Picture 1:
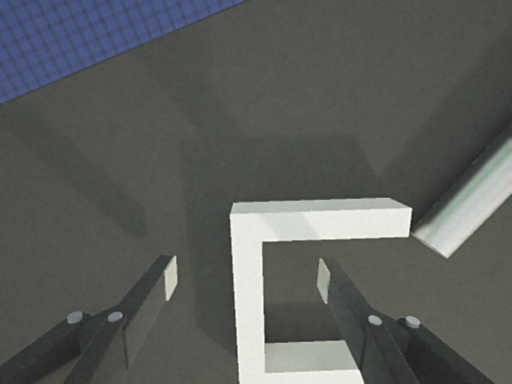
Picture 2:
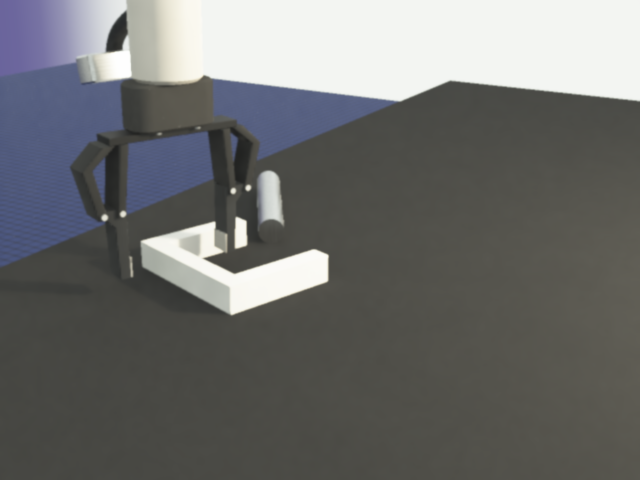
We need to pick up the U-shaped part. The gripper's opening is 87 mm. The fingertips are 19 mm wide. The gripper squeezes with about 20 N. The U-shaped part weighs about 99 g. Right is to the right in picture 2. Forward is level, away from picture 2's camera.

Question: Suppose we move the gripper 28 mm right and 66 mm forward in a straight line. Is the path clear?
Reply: No
